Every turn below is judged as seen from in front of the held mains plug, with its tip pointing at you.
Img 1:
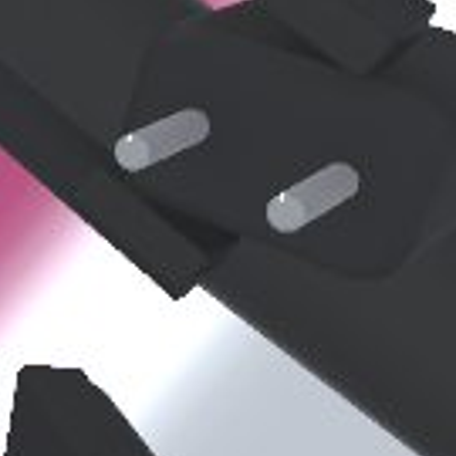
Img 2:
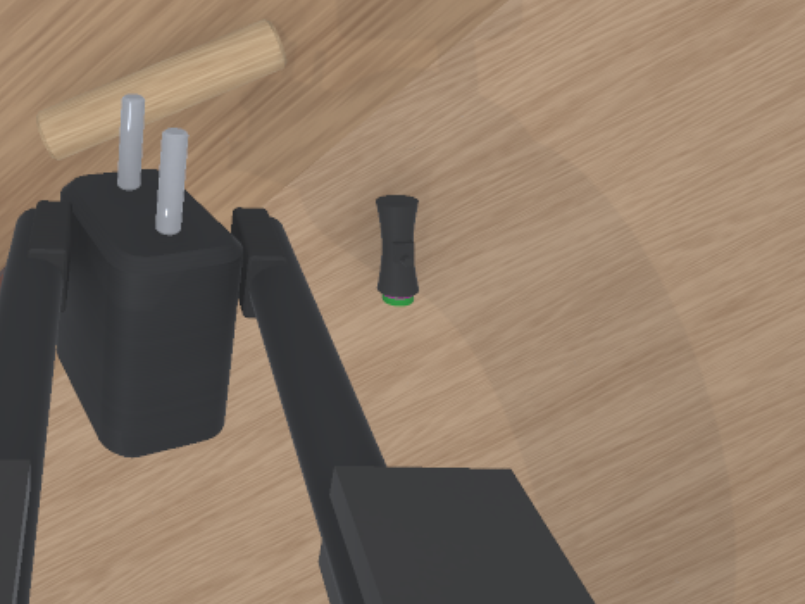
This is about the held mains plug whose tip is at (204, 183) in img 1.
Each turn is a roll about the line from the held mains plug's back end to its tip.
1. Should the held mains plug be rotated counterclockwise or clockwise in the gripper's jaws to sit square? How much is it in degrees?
clockwise, 20°
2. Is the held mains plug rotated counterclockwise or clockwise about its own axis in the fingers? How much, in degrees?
counterclockwise, 20°
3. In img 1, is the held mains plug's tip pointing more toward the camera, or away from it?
toward
